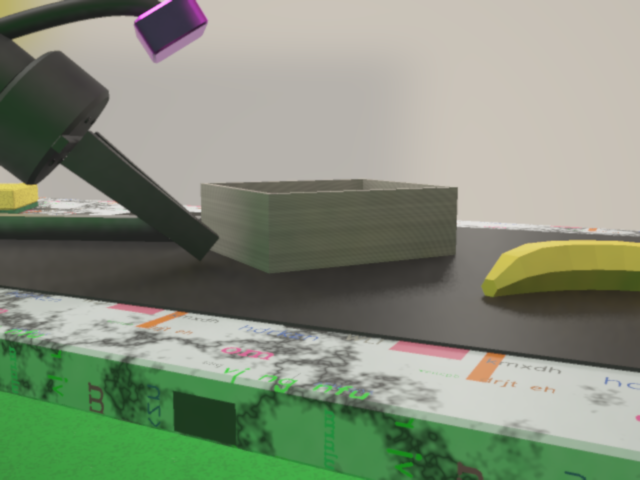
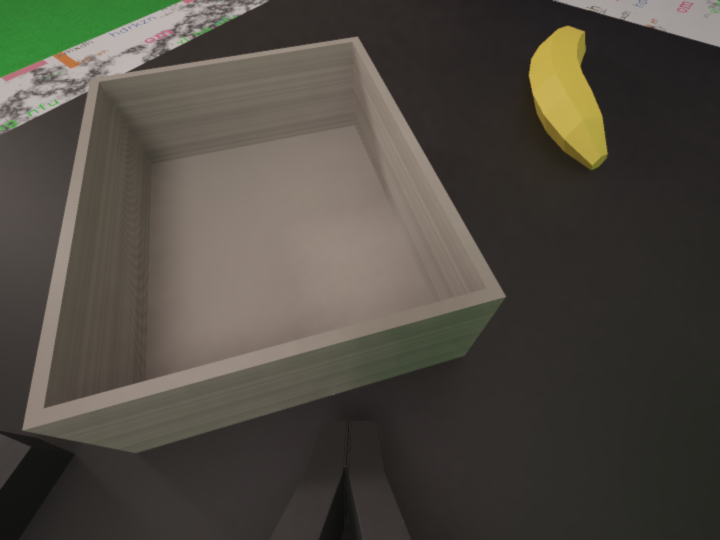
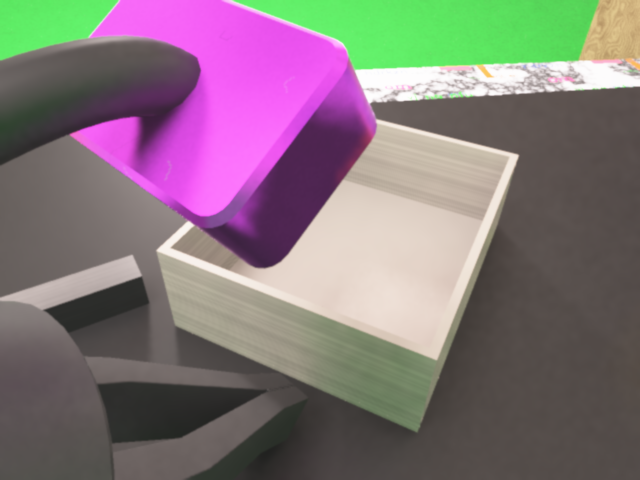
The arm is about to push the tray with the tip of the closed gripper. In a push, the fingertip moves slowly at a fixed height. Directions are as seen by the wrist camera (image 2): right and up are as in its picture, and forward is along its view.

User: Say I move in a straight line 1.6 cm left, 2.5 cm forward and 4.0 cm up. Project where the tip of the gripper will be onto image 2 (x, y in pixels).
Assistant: (311, 315)

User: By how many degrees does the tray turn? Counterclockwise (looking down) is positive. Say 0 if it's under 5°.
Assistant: 0
